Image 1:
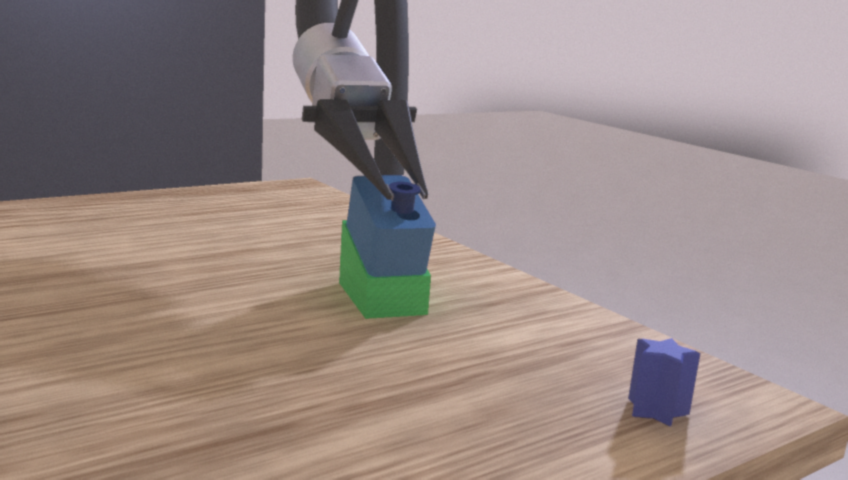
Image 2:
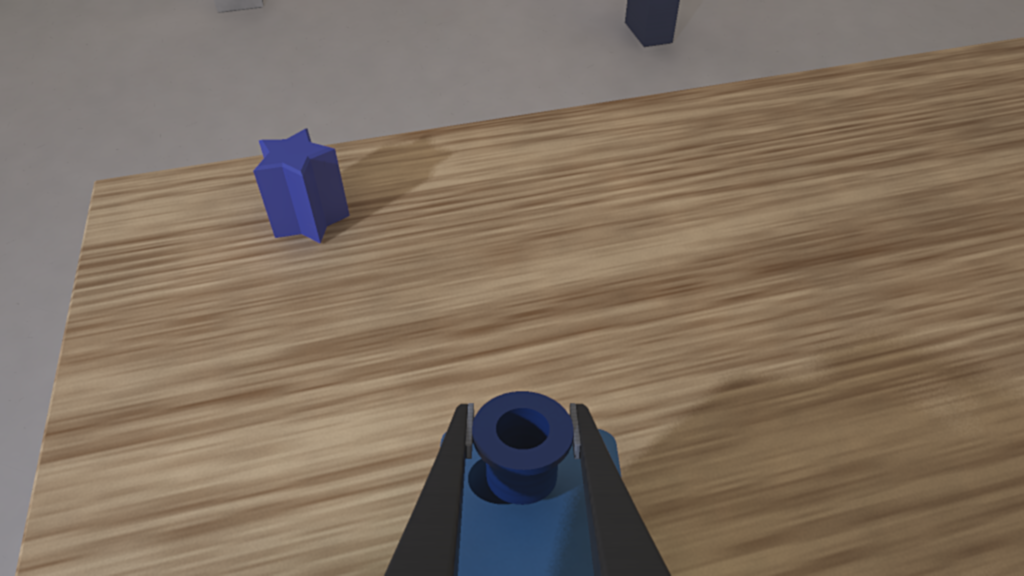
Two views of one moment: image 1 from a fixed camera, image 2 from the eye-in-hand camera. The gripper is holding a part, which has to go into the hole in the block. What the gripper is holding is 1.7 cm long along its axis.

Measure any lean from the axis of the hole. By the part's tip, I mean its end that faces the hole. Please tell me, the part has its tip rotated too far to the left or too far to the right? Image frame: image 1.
Too far to the right.

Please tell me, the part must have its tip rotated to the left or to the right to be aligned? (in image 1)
To the left.

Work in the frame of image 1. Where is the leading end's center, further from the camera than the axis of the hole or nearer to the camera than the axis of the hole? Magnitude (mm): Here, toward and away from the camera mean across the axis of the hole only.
0.2 mm further

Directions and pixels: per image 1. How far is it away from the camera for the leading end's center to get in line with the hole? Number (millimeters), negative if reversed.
-0.2

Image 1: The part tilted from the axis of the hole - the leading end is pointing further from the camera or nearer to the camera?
nearer
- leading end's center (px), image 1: (402, 209)
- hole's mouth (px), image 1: (408, 214)
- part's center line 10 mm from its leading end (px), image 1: (403, 195)
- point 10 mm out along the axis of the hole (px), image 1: (410, 202)
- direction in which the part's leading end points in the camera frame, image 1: [-0.11, 0.91, 0.40]
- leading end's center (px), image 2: (521, 474)
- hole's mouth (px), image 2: (503, 477)
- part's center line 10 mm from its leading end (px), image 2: (522, 447)
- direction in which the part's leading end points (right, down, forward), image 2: [0.00, 0.77, 0.64]
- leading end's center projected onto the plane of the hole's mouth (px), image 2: (521, 484)
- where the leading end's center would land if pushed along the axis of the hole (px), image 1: (401, 212)

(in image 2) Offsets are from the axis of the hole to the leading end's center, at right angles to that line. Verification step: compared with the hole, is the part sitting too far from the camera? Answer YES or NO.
NO

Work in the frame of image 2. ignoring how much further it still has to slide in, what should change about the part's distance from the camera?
make it farther
